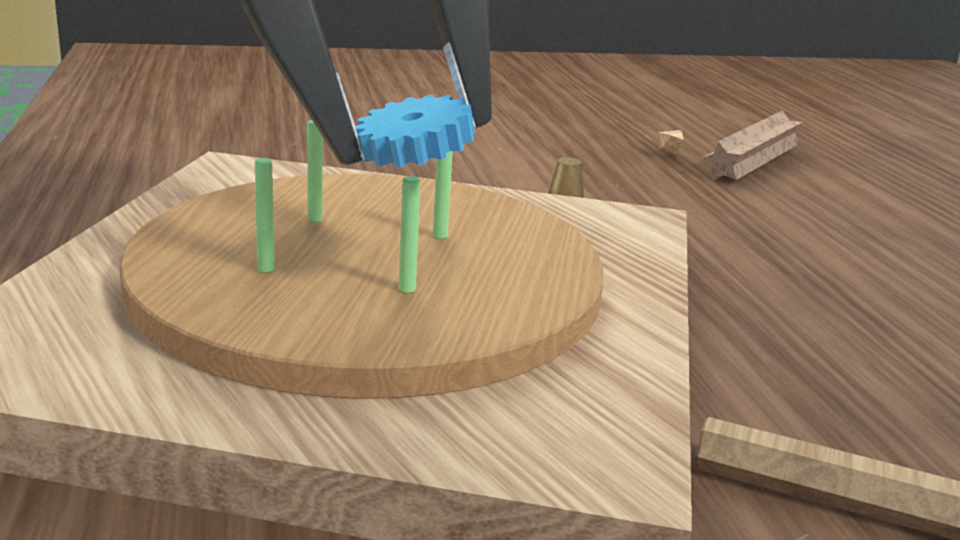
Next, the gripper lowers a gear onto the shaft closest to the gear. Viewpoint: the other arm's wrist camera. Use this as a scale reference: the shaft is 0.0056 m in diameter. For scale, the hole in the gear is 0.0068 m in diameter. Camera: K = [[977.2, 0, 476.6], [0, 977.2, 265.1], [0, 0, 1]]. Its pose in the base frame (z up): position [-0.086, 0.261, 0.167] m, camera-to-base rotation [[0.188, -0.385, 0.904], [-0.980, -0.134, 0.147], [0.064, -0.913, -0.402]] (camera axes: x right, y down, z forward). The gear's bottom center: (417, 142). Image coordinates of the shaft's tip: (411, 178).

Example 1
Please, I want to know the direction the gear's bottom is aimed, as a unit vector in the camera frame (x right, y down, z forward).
[0.16, 0.86, 0.48]
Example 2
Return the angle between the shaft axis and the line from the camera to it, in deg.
71°
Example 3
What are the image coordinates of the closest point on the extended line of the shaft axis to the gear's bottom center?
(412, 142)
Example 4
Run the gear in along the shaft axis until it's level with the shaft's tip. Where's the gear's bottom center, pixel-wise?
(416, 179)
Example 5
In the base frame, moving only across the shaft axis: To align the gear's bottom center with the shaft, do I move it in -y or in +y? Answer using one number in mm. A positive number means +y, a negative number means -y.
1.5
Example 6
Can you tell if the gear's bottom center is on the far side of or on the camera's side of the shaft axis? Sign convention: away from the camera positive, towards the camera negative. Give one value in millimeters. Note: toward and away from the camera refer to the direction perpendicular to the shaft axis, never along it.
-0.5
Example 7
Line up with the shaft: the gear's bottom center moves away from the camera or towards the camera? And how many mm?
Away, 0.5 mm
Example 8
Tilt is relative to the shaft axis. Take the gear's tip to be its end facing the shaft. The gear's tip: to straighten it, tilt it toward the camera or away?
Toward, by 5°.
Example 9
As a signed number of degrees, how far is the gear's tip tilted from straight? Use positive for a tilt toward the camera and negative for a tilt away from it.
-5°
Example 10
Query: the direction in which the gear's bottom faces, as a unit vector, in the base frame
[0.13, -0.20, -0.97]
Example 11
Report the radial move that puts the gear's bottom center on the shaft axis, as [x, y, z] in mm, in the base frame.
[0.1, 1.5, 0.0]
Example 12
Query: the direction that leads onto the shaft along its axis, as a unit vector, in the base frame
[0.00, 0.00, -1.00]
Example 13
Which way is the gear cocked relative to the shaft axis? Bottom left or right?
Right
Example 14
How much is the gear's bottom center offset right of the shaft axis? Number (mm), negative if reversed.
1.4
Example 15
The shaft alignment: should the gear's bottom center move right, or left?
Left
